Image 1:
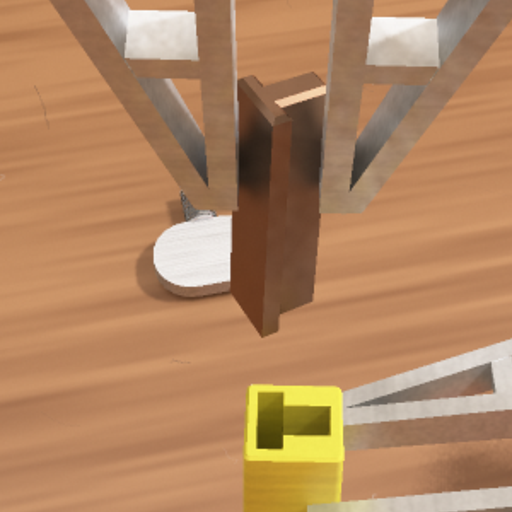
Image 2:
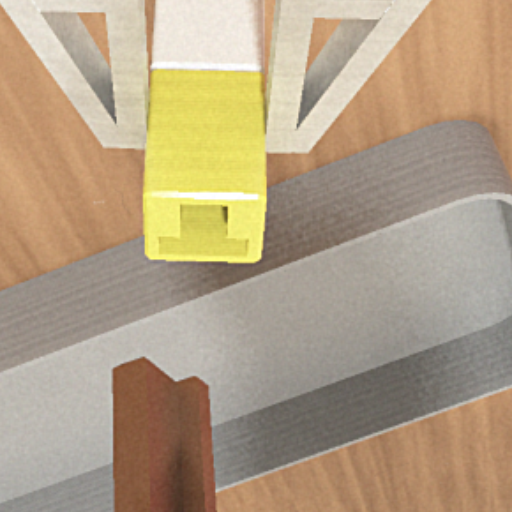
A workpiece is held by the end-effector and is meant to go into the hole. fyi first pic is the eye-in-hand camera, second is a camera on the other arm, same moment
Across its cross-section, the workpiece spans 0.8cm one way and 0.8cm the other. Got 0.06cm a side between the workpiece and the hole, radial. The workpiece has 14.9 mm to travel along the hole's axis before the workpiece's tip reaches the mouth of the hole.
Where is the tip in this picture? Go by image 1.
[275, 305]

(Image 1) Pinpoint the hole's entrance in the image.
[293, 420]

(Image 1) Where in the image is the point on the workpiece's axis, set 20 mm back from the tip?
[283, 182]

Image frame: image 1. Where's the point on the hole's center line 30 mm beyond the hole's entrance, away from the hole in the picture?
[301, 235]

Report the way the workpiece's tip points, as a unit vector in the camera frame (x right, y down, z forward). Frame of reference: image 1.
[-0.06, 0.74, 0.67]

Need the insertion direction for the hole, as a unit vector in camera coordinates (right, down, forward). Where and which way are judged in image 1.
[-0.04, 0.79, 0.61]

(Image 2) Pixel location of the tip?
[151, 375]

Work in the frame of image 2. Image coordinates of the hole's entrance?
[203, 230]

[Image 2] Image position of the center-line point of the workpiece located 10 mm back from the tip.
[154, 473]

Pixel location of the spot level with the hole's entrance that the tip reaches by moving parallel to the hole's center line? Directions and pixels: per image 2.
[158, 243]

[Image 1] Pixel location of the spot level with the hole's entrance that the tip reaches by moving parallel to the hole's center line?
[273, 391]

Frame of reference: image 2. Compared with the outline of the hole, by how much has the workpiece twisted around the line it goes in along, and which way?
Anticlockwise, 30.0°.

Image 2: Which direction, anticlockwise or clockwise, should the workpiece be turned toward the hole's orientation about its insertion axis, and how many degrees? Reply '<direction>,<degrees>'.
clockwise,30.0

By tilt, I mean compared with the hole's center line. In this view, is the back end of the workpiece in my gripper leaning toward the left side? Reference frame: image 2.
No

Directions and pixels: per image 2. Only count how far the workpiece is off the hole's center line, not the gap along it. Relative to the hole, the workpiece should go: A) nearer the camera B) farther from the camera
A

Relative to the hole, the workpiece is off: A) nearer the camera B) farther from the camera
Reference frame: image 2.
B

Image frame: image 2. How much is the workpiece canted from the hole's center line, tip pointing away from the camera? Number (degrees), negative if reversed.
1.5
